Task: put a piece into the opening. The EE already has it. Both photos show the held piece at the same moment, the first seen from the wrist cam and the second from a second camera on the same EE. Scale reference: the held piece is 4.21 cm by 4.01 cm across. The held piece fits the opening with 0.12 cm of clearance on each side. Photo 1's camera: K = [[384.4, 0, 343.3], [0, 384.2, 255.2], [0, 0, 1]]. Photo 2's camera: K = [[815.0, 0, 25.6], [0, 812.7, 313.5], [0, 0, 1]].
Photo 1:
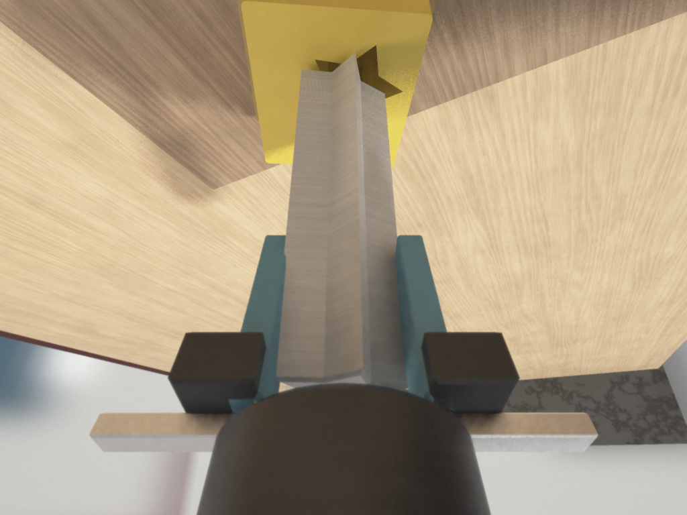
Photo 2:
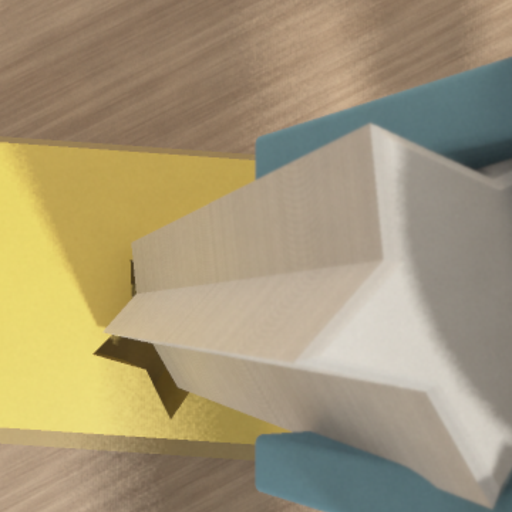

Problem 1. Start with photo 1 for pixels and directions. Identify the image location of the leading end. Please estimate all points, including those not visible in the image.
(340, 92)

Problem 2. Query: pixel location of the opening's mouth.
(354, 88)

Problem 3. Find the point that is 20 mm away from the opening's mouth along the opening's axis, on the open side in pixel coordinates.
(355, 116)

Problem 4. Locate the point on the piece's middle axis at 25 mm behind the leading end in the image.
(339, 126)

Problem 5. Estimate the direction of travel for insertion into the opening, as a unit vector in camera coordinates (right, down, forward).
[0.00, -0.87, 0.48]

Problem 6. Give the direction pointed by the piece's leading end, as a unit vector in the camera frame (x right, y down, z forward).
[0.00, -0.86, 0.52]

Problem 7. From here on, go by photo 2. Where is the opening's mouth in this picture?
(176, 333)

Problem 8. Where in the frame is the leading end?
(177, 307)

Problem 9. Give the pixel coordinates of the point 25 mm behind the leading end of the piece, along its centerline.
(200, 306)

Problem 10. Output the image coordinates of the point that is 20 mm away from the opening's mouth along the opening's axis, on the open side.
(191, 334)

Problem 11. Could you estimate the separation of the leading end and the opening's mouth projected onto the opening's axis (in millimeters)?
2.2 mm

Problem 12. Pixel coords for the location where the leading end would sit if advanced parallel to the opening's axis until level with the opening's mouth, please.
(175, 307)

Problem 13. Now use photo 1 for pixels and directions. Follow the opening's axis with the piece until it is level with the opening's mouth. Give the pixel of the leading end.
(340, 89)

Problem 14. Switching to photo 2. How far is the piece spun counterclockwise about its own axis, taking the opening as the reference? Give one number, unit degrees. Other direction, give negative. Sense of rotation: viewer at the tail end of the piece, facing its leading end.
4

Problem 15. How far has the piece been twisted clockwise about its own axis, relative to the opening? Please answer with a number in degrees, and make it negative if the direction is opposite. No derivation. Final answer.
-4

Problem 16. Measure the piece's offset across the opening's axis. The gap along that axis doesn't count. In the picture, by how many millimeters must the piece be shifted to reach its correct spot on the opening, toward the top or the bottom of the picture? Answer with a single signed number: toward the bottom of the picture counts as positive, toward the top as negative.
+7.2 mm

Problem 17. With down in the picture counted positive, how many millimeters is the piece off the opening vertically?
-7.2 mm

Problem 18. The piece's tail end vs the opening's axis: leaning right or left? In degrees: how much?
Right, 2°
